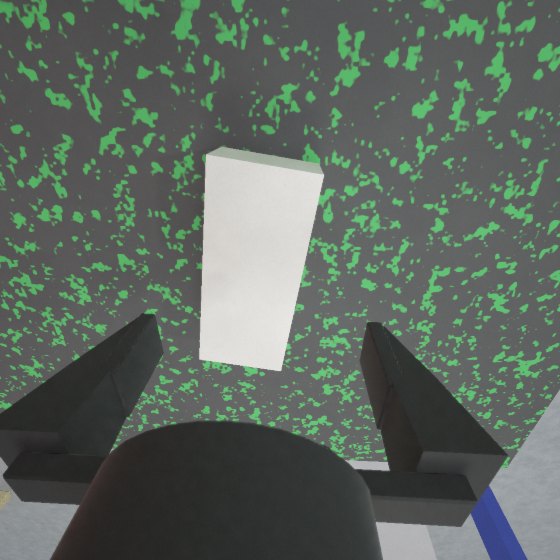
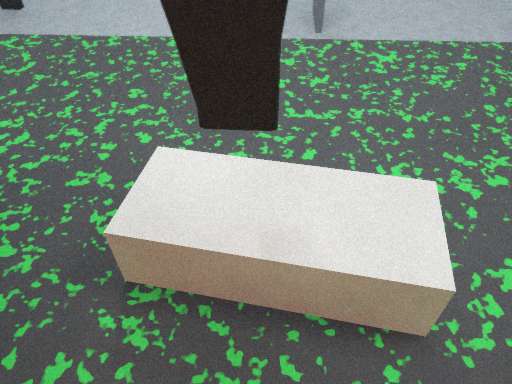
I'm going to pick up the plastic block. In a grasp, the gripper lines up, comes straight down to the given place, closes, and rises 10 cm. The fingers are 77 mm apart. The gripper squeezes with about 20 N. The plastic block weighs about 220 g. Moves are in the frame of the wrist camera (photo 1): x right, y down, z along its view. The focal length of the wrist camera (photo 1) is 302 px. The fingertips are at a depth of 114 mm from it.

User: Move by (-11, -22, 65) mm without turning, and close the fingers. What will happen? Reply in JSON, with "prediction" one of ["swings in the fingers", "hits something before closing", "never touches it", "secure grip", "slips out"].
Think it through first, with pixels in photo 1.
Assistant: Open fingertips: (184, 277) and (313, 281)
Their height above the table: 27 mm
Way in: clear.
The fingers overlap it by 7 mm from their tips.
Width at the pads: 58 mm
Once gripped, the pads press on it about 5° from head-on.
Weight: about 220 g
Center of mass: (254, 269), 1 mm horizontally from the middle of where it's gripped
The pads can hold that.
Answer: {"prediction": "secure grip"}

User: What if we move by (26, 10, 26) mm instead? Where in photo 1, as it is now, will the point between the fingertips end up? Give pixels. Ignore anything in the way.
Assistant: (320, 349)

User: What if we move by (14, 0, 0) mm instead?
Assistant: (296, 337)

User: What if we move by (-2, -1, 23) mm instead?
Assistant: (258, 325)

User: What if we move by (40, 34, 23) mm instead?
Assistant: (351, 402)

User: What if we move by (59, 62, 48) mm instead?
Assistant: (375, 435)

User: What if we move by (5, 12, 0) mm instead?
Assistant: (274, 369)

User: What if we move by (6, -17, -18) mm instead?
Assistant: (275, 296)
